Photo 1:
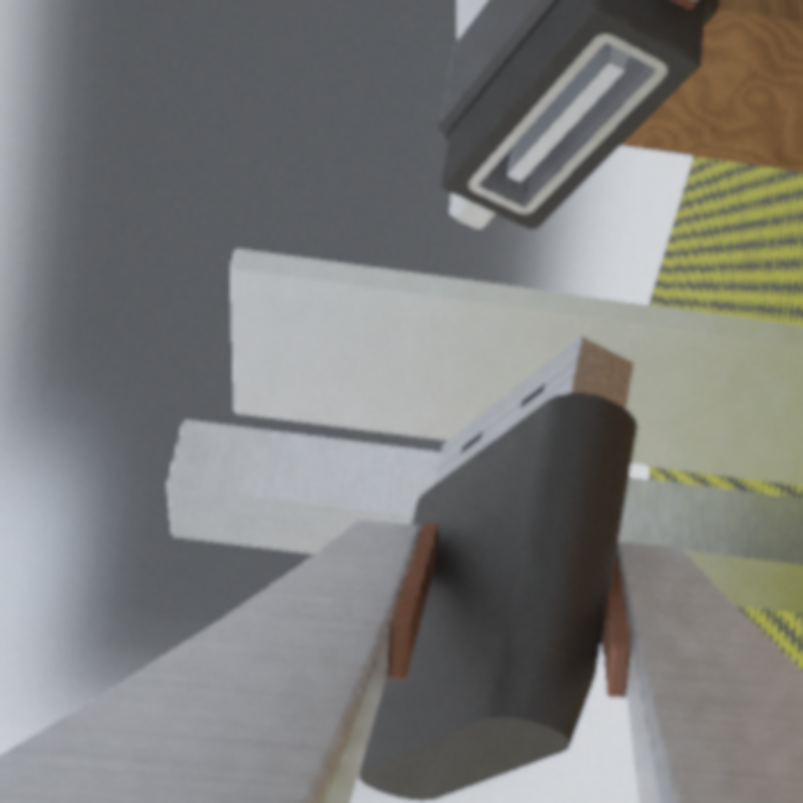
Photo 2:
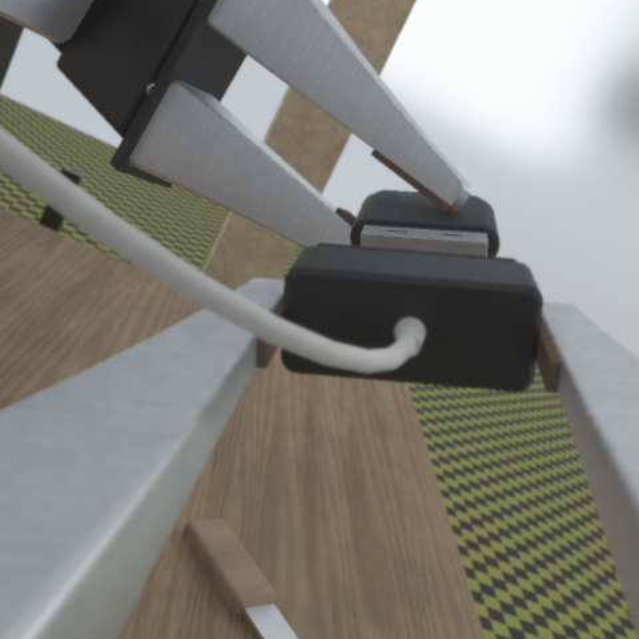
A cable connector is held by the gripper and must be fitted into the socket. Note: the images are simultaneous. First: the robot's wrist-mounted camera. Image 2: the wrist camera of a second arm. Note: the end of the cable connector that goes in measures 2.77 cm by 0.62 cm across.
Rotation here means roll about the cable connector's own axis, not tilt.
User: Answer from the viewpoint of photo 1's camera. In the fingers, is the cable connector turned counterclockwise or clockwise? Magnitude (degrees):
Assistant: 29° clockwise
